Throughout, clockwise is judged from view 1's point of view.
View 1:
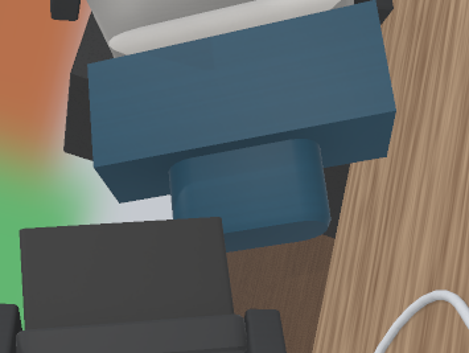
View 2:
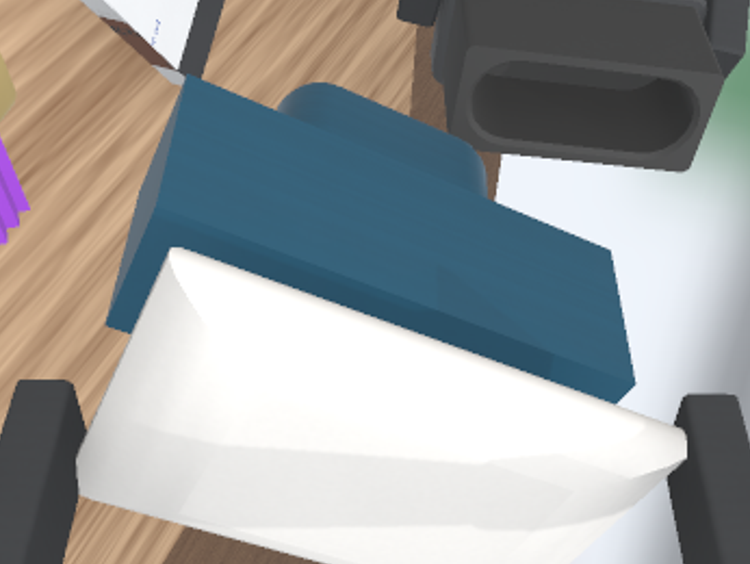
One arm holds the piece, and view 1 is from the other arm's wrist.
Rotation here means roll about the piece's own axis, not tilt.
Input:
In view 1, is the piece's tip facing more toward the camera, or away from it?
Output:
toward

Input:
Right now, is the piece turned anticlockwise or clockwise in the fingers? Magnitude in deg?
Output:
anticlockwise, 25.1 degrees

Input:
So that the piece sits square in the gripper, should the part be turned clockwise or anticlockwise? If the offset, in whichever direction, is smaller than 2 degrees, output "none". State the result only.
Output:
clockwise
